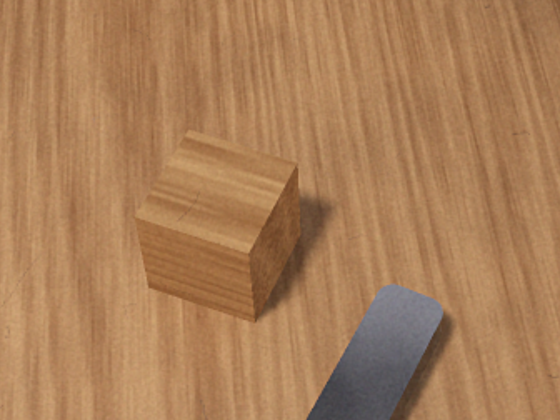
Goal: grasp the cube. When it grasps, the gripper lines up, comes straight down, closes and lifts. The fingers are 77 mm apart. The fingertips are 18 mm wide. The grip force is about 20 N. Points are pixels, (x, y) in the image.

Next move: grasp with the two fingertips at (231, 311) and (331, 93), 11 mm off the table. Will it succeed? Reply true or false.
true
